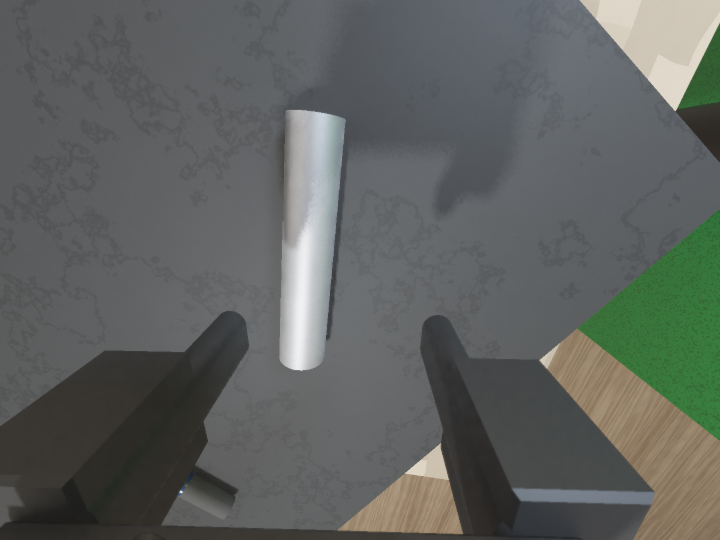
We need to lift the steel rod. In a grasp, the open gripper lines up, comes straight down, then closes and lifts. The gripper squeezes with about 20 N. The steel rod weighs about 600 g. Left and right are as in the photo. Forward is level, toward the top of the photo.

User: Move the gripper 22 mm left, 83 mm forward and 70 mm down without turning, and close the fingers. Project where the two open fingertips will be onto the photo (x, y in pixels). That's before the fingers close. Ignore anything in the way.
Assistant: [234, 103] and [360, 104]

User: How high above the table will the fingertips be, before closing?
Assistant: 5 mm

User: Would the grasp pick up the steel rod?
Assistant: No.

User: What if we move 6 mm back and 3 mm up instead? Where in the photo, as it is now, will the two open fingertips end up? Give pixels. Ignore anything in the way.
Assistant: [247, 352] and [420, 356]

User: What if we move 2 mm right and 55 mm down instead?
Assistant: [290, 275] and [405, 278]

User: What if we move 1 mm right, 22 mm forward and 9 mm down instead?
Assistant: [253, 266] and [424, 269]

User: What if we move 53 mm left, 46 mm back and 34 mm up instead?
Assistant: [52, 522] and [252, 528]

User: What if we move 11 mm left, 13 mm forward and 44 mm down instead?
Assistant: [256, 259] and [382, 261]

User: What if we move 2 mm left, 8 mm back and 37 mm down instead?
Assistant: [274, 304] and [400, 307]

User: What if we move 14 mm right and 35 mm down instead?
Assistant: [306, 292] and [437, 294]

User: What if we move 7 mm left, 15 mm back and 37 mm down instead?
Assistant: [266, 317] and [390, 320]
